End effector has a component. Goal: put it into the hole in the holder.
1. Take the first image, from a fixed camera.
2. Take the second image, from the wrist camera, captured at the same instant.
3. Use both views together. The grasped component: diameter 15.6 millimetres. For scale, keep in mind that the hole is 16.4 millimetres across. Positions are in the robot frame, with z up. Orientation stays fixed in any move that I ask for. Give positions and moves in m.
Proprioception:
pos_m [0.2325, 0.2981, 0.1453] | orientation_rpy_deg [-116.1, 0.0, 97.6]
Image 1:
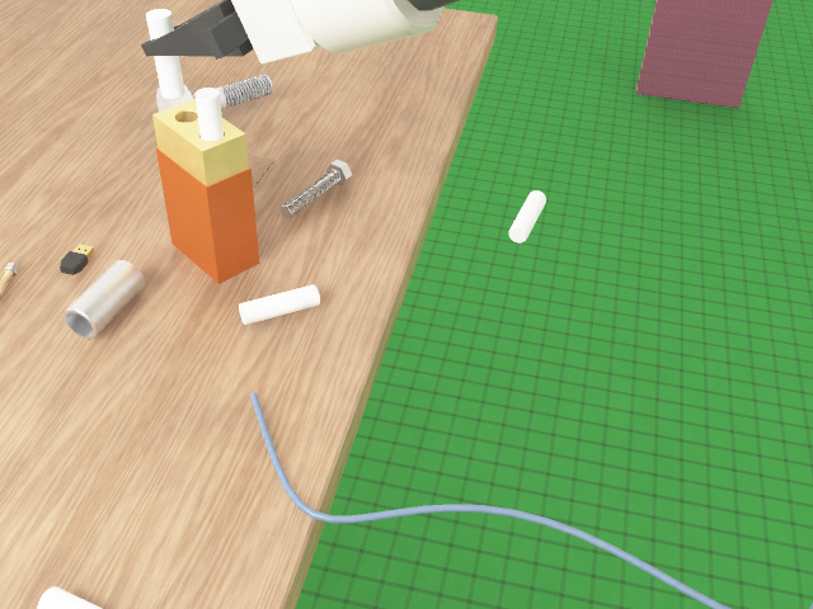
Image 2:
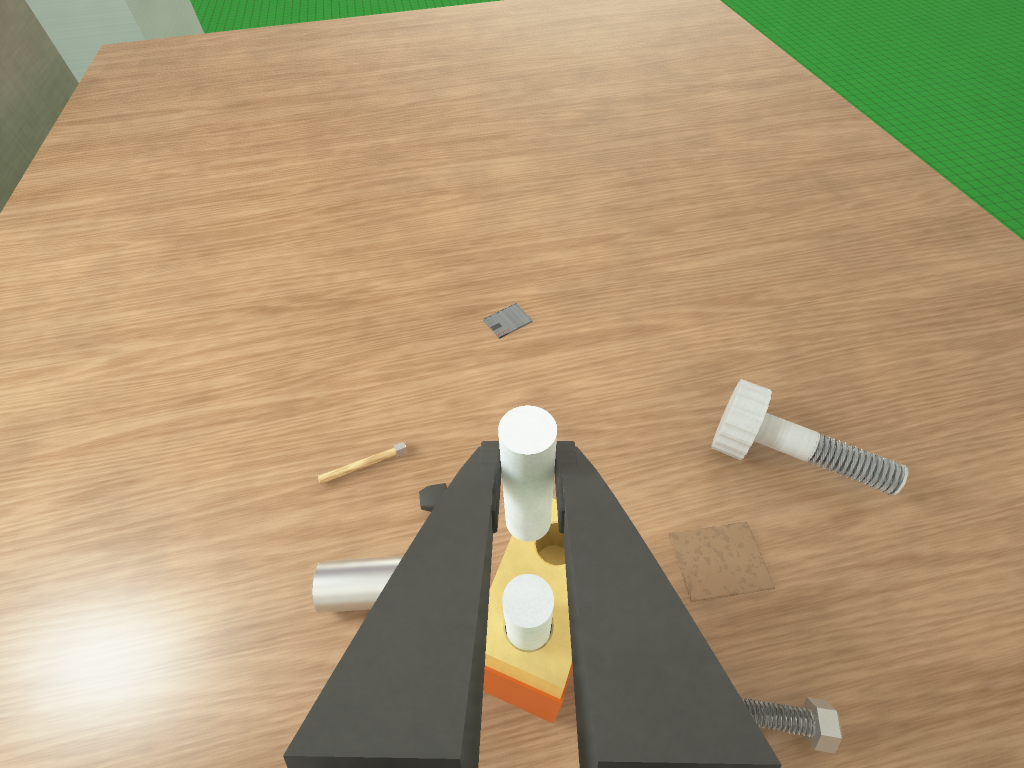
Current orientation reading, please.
[-116.1, 0.0, 97.6]
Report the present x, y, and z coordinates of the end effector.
[0.2325, 0.2981, 0.1453]
